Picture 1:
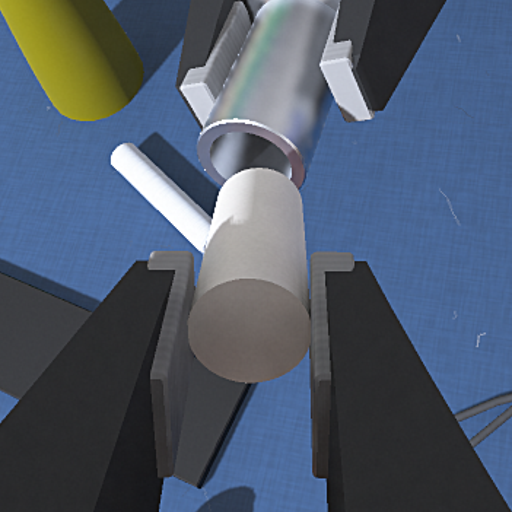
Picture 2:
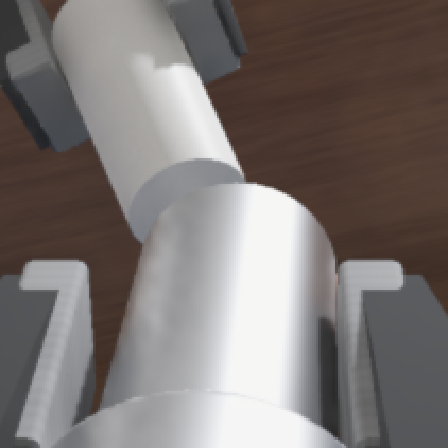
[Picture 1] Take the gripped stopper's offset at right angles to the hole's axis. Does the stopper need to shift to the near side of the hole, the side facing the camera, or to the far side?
far
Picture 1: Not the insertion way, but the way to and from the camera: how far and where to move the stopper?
5.5 mm farther from the camera
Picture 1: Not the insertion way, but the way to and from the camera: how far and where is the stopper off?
5.5 mm too close to the camera
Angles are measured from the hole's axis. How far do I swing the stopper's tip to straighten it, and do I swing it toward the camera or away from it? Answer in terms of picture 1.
27°, toward the camera
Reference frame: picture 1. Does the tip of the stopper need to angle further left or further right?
Further right
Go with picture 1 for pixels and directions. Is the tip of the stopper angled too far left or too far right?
Too far left
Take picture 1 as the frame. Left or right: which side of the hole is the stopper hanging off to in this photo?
right
